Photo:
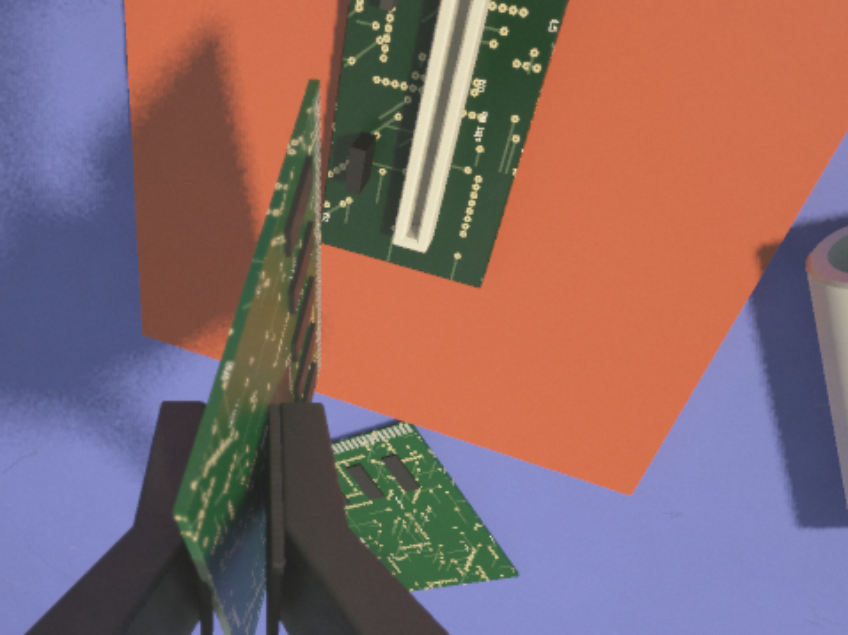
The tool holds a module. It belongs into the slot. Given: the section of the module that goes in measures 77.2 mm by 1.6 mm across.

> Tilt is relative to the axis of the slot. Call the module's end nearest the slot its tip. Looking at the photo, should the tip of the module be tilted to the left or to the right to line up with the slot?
To the right.
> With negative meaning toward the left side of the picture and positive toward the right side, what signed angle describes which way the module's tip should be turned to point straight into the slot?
+8°
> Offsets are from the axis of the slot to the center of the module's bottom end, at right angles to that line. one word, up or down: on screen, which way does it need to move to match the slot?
up
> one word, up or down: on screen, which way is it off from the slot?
down
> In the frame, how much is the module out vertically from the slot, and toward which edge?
23.8 mm, toward the bottom edge
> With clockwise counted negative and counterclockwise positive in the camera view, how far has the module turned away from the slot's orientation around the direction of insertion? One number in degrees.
+2°
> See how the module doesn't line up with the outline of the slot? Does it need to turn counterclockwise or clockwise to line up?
clockwise
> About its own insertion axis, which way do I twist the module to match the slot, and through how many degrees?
Clockwise, through 2 degrees.
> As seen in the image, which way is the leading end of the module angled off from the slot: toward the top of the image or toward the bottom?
top
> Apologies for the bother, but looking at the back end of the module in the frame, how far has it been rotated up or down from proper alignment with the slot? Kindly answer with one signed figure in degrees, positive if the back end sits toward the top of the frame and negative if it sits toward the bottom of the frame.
-18°
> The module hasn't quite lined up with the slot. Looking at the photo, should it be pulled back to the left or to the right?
It should be pulled back to the right.
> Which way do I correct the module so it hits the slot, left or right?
right
